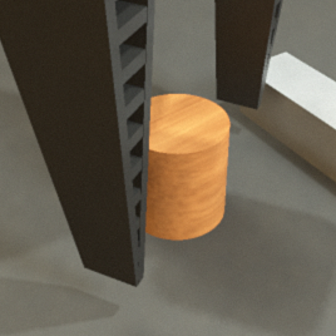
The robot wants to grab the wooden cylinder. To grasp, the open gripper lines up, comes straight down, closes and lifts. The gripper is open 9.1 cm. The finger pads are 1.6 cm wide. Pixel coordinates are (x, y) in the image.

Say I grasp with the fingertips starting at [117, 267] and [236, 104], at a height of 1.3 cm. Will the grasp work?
Yes.
